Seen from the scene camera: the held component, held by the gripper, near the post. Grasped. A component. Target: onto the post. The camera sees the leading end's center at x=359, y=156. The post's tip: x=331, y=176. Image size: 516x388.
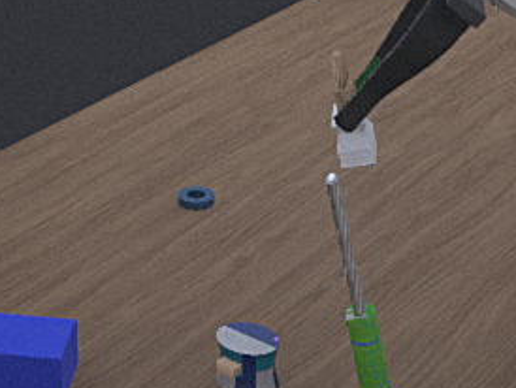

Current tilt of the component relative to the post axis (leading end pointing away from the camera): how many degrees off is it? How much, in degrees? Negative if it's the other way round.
3
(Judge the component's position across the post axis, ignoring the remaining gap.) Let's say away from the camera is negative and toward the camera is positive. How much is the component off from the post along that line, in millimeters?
-12.0 mm
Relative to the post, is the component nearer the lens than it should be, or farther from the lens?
Farther
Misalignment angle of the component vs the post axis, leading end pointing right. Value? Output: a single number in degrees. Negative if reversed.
1
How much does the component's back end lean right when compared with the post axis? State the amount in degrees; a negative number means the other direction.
-1
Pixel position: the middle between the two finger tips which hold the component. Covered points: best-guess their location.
x=343, y=117
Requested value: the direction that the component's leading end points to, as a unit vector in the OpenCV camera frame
[0.25, 0.94, 0.22]
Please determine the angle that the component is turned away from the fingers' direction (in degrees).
50
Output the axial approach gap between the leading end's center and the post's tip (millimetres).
2.0
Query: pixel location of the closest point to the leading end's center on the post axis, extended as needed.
x=330, y=172
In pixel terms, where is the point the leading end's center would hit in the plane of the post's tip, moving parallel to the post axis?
x=360, y=160
